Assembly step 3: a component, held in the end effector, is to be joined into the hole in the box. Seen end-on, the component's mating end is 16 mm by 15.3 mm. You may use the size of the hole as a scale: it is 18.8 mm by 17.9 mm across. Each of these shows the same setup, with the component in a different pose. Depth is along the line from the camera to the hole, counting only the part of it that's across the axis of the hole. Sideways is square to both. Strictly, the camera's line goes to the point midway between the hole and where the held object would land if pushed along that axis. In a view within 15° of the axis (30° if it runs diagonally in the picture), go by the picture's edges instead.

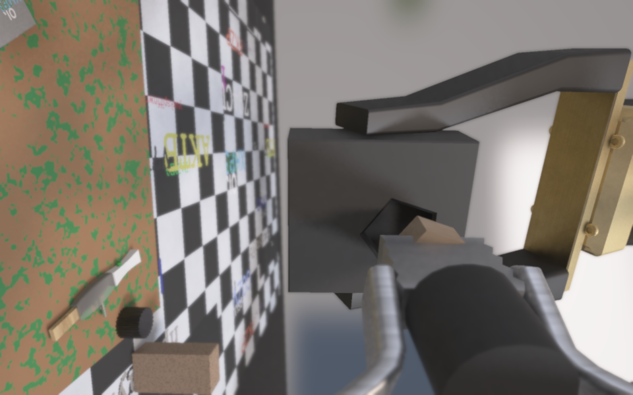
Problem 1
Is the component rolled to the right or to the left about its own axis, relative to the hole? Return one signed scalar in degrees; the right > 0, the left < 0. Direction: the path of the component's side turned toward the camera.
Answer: 1

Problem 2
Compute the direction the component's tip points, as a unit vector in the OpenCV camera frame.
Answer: [-0.02, -0.36, 0.93]

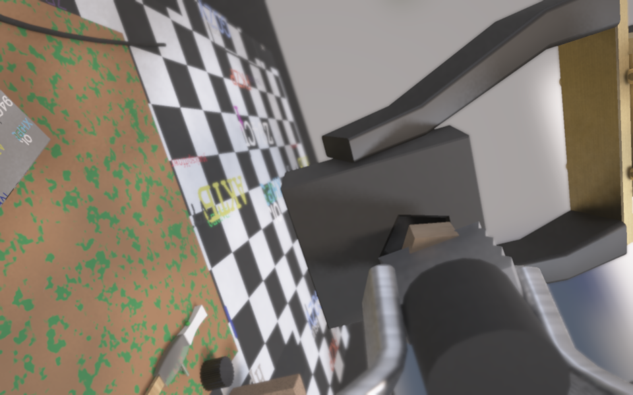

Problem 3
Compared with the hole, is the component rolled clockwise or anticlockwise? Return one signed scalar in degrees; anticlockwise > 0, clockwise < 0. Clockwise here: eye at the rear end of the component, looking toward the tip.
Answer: 7

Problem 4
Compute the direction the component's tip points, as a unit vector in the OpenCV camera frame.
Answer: [0.06, -0.30, 0.95]

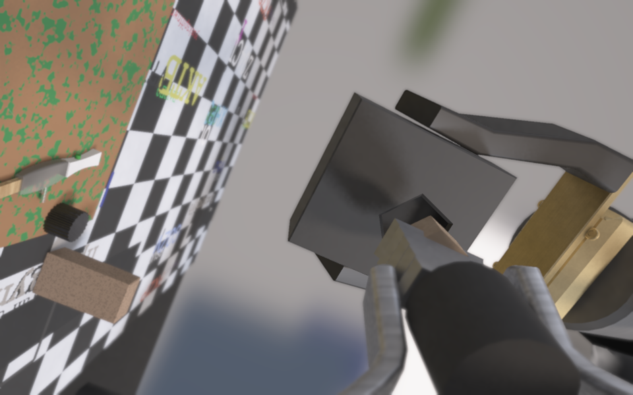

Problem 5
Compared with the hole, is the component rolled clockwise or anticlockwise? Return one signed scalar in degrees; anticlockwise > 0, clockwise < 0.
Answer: 0

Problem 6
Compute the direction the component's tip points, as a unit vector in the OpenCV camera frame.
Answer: [-0.02, -0.34, 0.94]

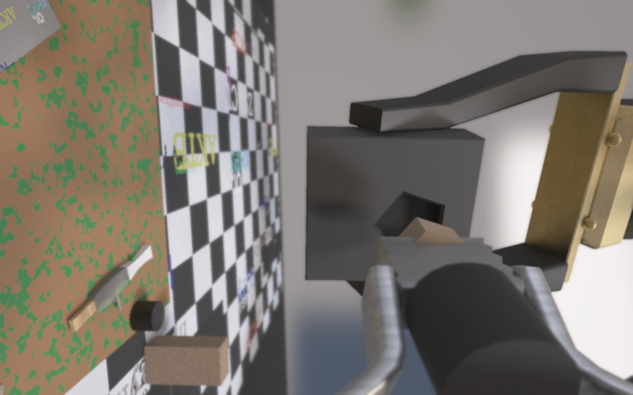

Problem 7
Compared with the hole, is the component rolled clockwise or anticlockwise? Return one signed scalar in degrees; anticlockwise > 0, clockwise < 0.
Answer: 0

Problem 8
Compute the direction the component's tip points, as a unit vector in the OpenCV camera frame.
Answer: [-0.02, -0.34, 0.94]

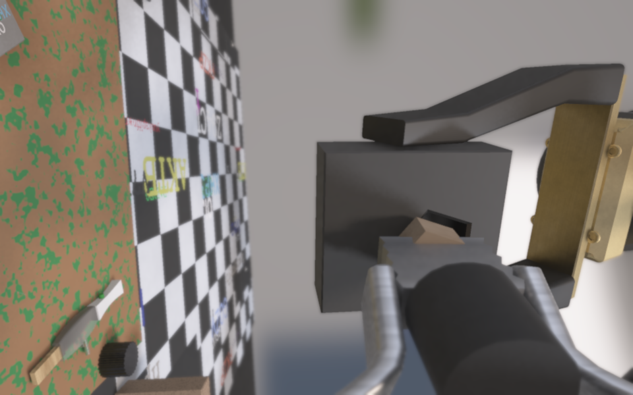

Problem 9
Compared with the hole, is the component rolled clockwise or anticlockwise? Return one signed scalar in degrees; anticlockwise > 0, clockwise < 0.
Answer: 0

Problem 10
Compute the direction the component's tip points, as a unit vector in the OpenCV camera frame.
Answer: [-0.02, -0.34, 0.94]

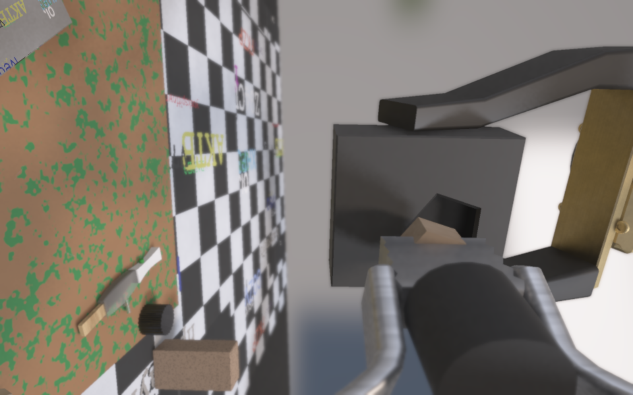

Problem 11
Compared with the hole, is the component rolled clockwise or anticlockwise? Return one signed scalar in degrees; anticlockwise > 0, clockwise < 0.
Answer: 0

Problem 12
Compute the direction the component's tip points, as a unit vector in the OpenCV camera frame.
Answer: [0.00, -0.33, 0.94]

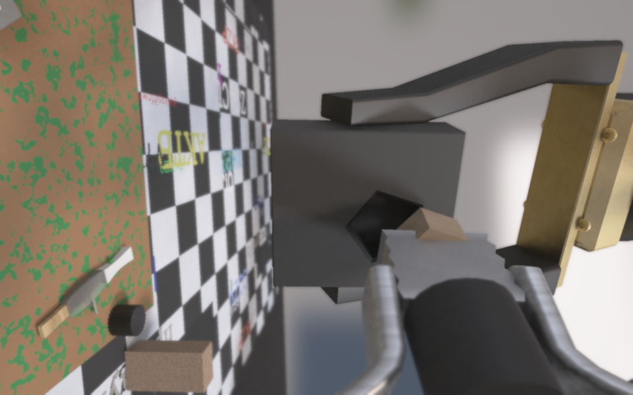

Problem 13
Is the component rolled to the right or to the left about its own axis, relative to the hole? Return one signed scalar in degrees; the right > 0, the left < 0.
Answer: 1

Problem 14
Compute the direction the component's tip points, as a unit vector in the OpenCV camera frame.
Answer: [-0.01, -0.51, 0.86]

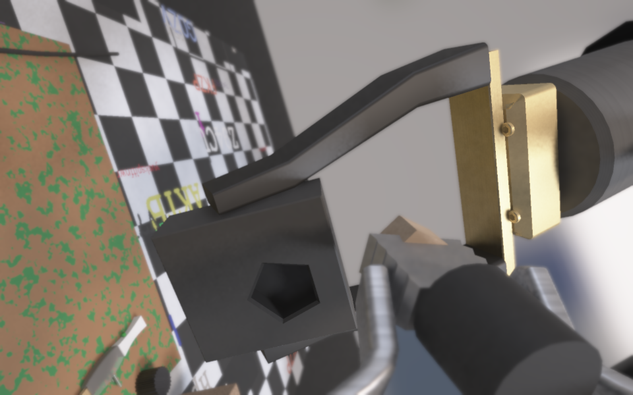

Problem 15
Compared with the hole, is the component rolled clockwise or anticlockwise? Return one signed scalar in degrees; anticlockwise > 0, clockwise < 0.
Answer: -26

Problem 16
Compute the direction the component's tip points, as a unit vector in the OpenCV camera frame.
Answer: [-0.27, -0.36, 0.89]
